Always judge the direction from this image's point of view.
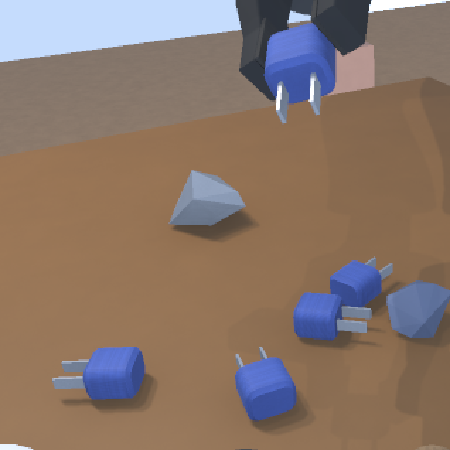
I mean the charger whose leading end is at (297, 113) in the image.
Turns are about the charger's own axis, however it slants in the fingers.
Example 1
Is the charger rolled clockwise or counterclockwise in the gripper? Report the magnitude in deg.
19° clockwise
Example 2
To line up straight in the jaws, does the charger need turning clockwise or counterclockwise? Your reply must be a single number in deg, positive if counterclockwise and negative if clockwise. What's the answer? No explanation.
19
